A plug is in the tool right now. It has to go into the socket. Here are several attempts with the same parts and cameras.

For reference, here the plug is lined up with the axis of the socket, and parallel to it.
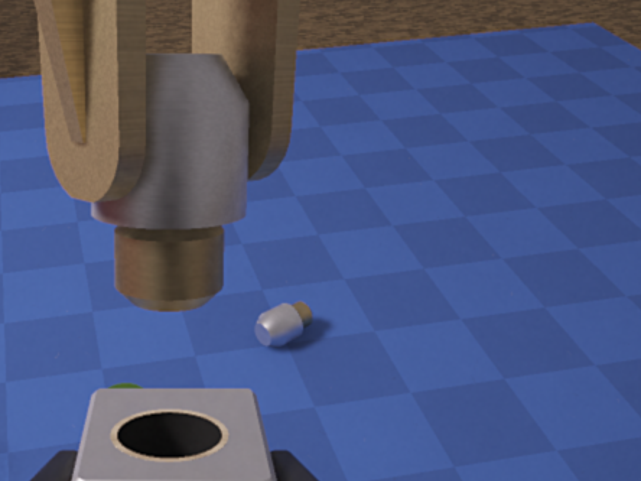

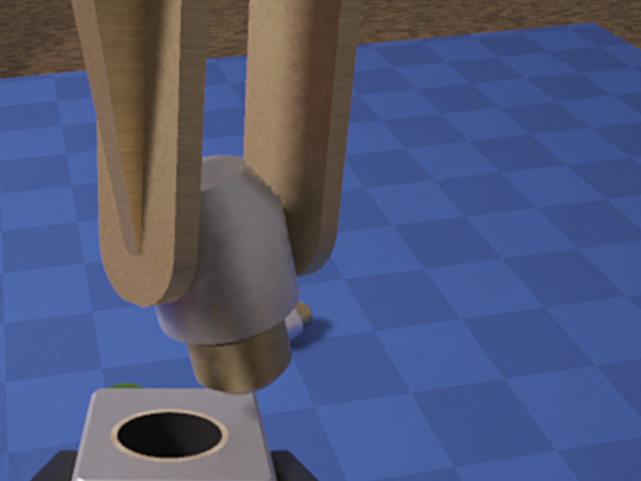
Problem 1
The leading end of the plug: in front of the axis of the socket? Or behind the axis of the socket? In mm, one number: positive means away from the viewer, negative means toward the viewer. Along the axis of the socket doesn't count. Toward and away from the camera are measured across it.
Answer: +8.7

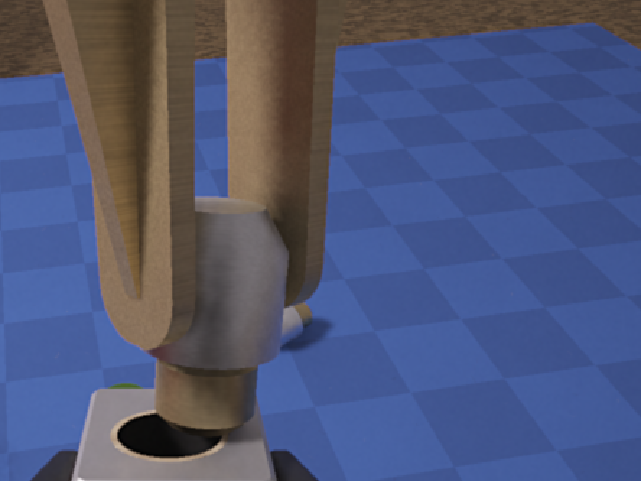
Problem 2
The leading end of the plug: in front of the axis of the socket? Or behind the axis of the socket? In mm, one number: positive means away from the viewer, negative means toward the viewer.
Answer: +3.9

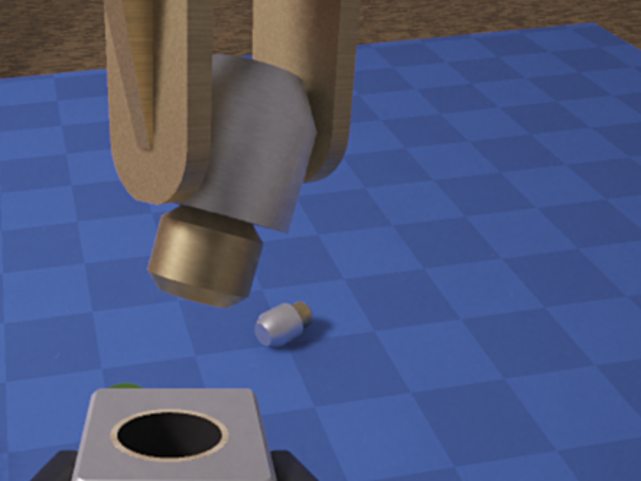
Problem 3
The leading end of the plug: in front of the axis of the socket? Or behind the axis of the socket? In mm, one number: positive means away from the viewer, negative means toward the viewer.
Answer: +3.5

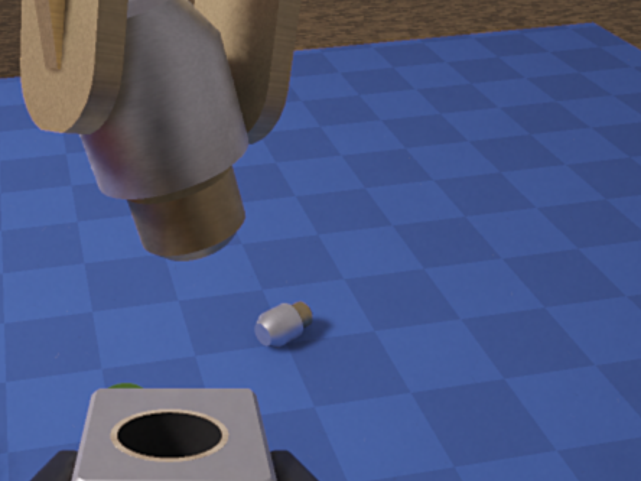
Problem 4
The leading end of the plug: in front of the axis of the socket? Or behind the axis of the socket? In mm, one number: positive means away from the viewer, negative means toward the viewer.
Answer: +4.2

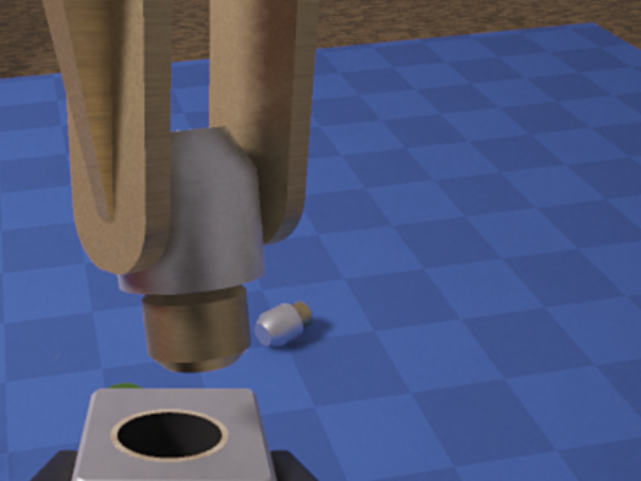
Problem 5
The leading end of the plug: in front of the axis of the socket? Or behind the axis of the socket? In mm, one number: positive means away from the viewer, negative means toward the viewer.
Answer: +1.8
